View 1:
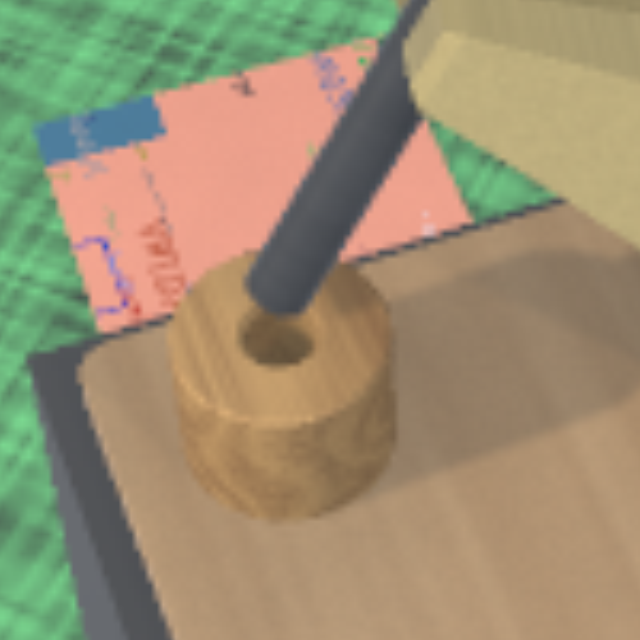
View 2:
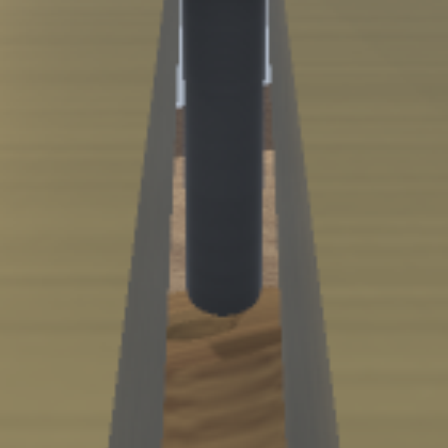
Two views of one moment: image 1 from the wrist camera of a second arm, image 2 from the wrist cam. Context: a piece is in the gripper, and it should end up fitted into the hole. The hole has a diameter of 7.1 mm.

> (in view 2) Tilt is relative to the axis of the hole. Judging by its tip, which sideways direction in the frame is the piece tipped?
Left
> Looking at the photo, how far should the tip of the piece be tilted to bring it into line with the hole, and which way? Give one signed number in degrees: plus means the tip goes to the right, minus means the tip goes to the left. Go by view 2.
5.2°
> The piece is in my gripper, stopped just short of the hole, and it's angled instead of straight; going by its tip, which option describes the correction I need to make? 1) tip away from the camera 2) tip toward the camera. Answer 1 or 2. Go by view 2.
2
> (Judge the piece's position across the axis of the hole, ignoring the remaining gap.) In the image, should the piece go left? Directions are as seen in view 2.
Yes
